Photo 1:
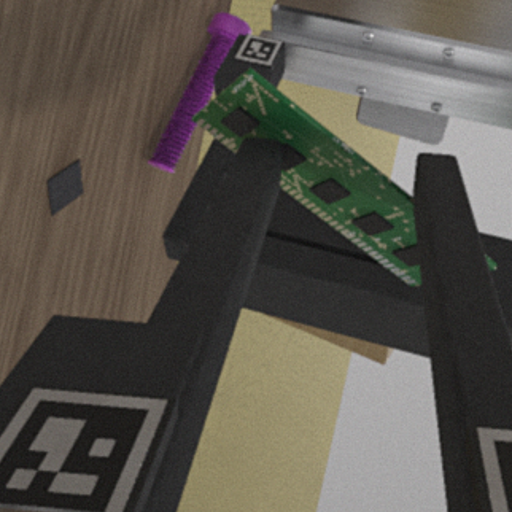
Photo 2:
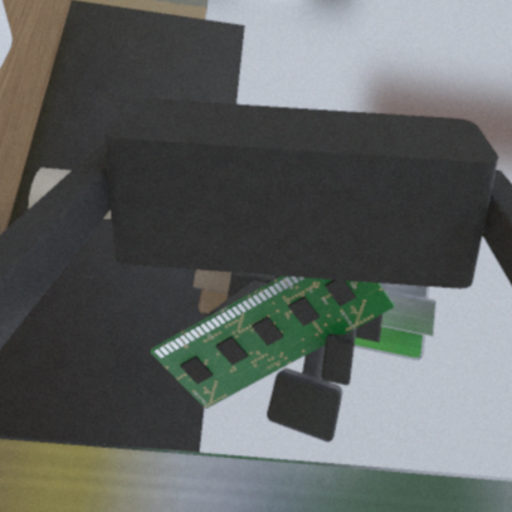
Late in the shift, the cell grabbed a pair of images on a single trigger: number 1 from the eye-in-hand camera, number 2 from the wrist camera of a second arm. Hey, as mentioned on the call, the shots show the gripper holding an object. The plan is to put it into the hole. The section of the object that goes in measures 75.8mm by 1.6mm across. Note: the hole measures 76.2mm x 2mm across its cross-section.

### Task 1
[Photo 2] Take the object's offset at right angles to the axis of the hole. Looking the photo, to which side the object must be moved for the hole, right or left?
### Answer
Right
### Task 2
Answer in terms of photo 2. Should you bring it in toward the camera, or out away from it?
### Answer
In toward the camera
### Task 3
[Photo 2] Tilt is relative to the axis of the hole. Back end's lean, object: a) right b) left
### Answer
a
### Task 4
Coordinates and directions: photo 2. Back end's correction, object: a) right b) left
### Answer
b
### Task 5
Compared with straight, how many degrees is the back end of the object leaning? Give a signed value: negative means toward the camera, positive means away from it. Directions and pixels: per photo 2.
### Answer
+2°
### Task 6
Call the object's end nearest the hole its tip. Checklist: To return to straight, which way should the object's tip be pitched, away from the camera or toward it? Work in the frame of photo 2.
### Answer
The tip should be pitched 2° away from the camera.
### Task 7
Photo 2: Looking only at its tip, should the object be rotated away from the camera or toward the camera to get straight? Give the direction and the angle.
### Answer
Away from the camera, 2°
